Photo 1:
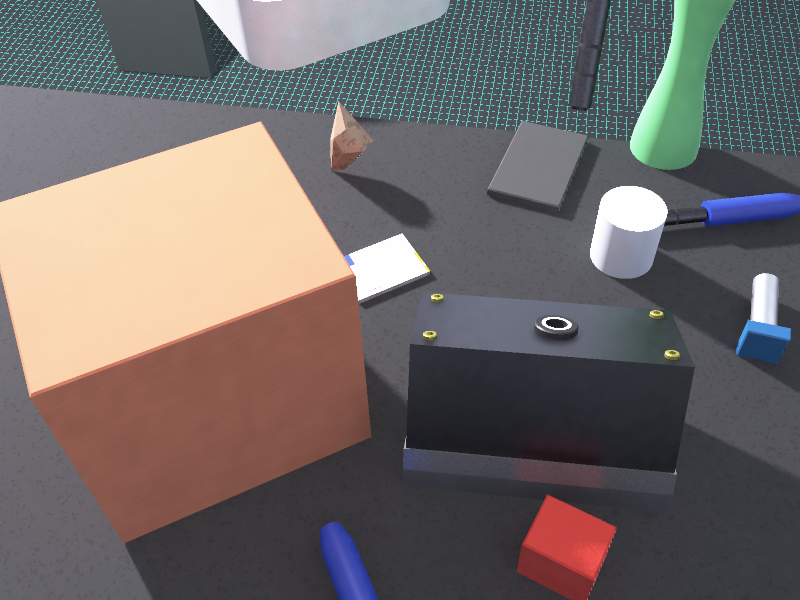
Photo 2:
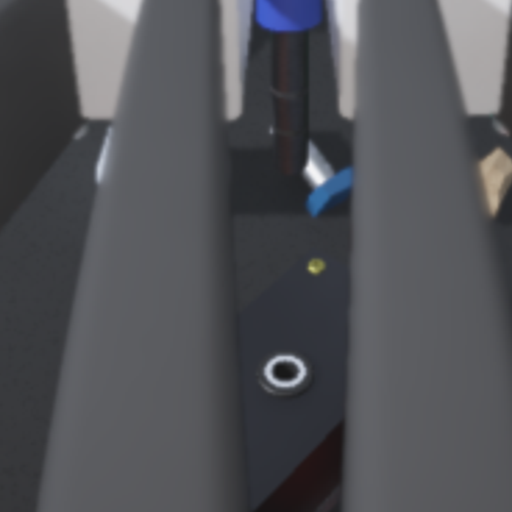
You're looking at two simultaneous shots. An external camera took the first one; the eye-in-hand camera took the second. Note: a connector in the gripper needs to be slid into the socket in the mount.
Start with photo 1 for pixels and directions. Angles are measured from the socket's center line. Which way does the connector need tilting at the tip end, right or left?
Right

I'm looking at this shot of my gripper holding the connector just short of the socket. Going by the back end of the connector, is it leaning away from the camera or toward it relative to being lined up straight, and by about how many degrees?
Away from the camera, 4°

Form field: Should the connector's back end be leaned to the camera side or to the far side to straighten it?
The back end should be leaned 4° to the camera side.

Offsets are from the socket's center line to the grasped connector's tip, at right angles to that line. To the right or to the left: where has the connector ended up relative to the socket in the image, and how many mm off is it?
To the left, 0.6 mm

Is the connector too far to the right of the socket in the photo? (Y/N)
N

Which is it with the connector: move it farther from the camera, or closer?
Move it farther from the camera, 2.7 mm.

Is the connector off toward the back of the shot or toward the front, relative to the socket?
Toward the front
